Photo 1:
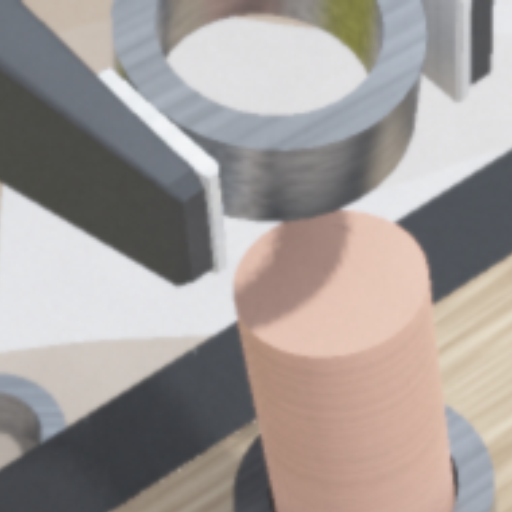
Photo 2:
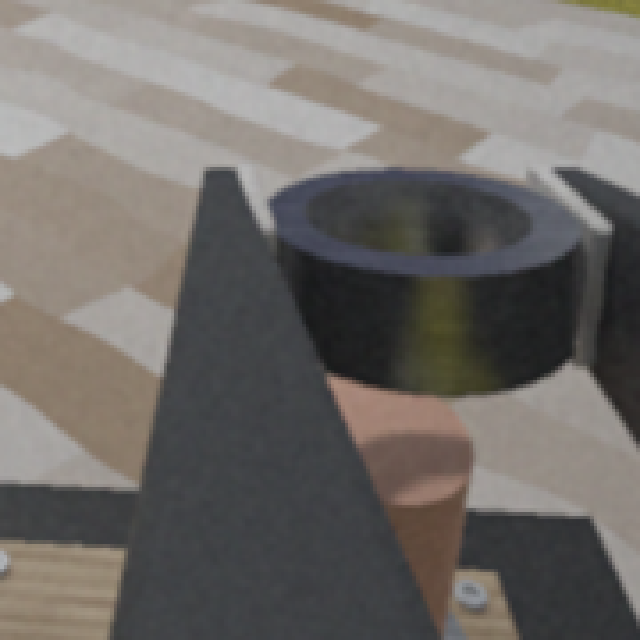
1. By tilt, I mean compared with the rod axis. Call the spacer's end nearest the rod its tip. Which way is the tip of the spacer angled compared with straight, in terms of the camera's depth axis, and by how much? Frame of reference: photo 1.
Away from the camera, 8°
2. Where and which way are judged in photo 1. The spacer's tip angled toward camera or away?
away
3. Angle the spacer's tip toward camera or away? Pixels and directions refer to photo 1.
toward
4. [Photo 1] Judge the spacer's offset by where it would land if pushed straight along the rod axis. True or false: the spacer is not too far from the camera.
False
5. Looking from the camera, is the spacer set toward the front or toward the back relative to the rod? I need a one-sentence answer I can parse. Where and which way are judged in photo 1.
It is set toward the back.
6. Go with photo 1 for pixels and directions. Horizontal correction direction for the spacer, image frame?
right
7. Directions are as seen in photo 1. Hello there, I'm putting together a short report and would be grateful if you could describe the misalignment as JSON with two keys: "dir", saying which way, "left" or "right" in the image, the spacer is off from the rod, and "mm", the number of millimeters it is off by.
{"dir": "left", "mm": 3}
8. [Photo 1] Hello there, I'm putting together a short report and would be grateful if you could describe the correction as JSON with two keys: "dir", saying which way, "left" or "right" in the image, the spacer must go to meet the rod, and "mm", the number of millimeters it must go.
{"dir": "right", "mm": 3}
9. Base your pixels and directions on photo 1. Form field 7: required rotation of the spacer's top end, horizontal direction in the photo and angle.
Left, 9°
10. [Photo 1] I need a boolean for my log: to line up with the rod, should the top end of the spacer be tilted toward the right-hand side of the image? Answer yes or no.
no
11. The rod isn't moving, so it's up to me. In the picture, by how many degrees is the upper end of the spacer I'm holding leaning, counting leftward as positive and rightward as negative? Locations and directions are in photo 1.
-9°
